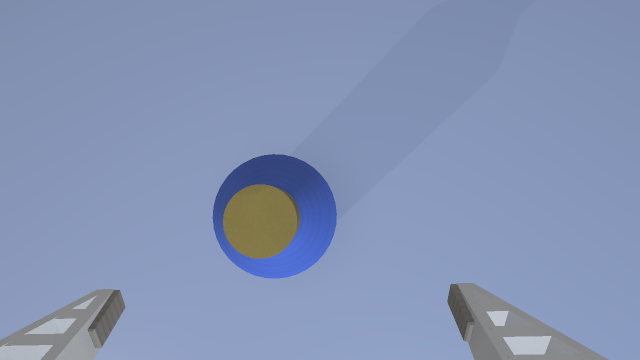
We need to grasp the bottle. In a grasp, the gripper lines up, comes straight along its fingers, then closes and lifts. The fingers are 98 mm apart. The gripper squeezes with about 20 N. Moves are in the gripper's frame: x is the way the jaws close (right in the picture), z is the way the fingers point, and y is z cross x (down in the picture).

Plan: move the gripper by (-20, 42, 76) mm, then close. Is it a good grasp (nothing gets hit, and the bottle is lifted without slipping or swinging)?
No
